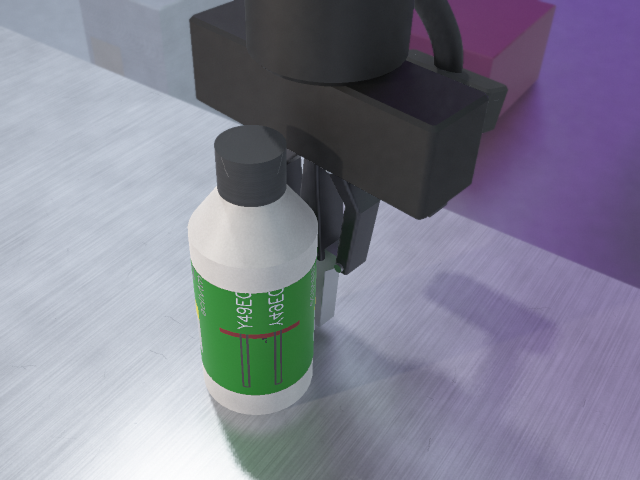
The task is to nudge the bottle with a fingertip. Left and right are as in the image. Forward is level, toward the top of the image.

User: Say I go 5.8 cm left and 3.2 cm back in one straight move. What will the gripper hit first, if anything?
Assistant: The bottle
